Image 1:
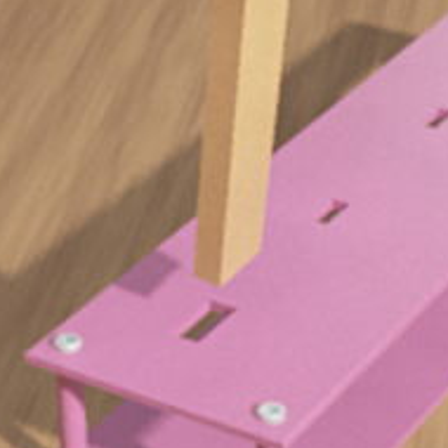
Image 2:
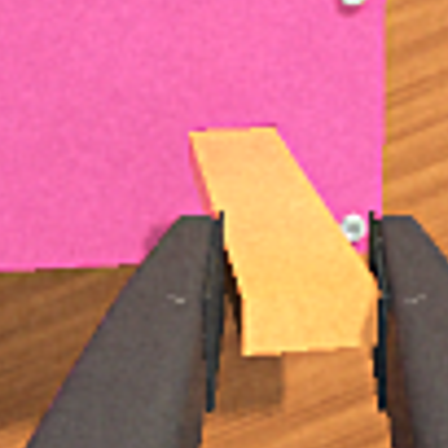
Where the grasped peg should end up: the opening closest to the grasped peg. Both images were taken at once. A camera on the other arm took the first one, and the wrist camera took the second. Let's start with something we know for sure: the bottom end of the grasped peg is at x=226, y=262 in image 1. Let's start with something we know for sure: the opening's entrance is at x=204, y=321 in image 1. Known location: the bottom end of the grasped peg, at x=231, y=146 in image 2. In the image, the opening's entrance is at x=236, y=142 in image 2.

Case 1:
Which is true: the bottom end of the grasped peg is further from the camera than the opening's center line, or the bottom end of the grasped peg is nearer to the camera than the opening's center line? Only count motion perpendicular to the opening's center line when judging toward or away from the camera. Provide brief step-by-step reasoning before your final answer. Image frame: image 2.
Image 2: tip at x=231, y=146, opening at x=236, y=142
Image 1: tip at x=226, y=262, opening at x=204, y=321
Let g be the gap along the axis, d the offset away from image 2's camera, and s the offset to the right in image 2
s ≈ -0.9 mm
In image 2 it looks 0.6 mm out along the axis: 0.34 g + 0.94 d + 0.01 s = 0.6
In image 1 it looks 10.1 mm out along the axis: 0.85 g + 0.22 d - 0.47 s = 10.1
Solving: g = 12.4 mm, d = -3.8 mm
Final answer: Nearer

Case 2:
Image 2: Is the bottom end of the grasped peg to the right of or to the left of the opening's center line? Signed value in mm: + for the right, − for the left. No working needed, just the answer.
-0.9

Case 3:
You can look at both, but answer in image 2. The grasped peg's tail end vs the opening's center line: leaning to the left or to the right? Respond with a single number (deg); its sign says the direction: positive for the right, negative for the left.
+4

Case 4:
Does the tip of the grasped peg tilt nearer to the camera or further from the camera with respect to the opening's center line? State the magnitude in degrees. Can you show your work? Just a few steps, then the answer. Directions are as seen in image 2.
If it were straight, the grasped peg would be seen about 20° from end-on
It's seen about 15° from end-on
Its tail end leans 20 - 15 = 5° nearer to the camera, so its tip points further from the camera
Final answer: Further, 5°
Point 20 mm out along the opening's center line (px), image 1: x=205, y=220
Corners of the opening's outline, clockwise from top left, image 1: x=170, y=334, x=210, y=299, x=237, y=308, x=198, y=343
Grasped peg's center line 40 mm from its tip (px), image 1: x=246, y=51
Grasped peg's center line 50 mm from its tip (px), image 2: x=276, y=243
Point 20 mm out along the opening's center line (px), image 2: x=243, y=185
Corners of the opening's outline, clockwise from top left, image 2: x=195, y=127, x=276, y=124, x=277, y=157, x=196, y=160
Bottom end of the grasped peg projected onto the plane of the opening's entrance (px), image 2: x=228, y=122
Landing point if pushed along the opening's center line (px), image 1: x=225, y=323

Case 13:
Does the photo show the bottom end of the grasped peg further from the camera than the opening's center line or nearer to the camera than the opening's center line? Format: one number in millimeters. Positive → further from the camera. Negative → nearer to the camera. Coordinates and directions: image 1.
-0.8
